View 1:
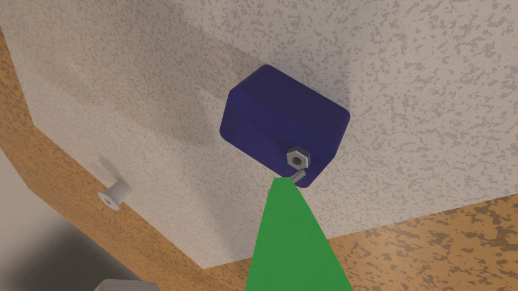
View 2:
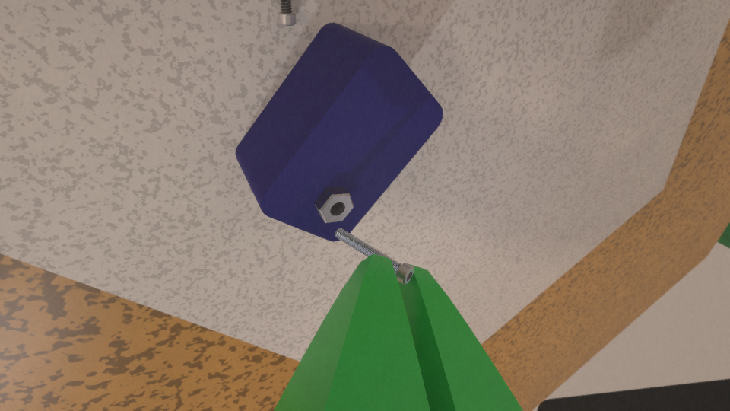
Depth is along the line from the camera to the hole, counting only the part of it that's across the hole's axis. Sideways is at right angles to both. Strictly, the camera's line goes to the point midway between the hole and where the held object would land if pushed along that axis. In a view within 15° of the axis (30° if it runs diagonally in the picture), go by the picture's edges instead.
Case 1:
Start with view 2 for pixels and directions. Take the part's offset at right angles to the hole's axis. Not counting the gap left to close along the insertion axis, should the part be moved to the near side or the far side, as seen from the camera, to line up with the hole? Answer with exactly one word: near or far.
near
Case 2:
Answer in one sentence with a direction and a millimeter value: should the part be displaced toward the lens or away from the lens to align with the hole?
It should be displaced 2.4 mm toward the lens.
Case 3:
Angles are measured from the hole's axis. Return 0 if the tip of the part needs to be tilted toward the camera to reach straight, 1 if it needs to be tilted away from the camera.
1
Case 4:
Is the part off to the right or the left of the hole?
It's off to the left.
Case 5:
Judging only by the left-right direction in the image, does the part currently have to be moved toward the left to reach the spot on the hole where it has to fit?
No
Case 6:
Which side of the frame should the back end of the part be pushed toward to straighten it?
Left
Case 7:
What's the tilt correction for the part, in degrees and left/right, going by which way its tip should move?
20° right
